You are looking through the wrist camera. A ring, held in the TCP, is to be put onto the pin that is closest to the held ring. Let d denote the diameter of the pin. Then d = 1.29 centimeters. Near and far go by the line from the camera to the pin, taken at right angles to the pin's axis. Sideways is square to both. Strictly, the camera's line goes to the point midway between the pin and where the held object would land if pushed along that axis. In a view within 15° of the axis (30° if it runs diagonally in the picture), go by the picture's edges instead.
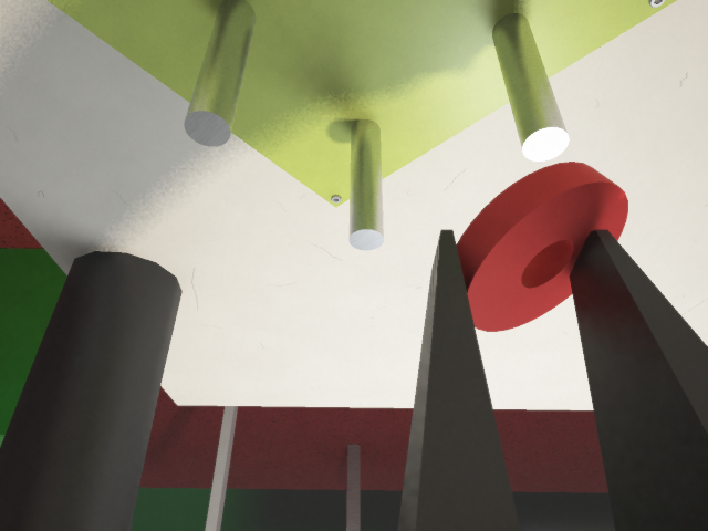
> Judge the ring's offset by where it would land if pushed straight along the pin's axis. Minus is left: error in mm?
-11.3 mm

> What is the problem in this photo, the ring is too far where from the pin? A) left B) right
A

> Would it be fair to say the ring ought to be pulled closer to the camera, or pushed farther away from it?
pushed

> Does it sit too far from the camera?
No.

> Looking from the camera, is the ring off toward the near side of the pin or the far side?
Near side

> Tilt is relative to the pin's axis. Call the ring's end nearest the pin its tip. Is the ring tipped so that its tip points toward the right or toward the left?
Its tip points toward the left.
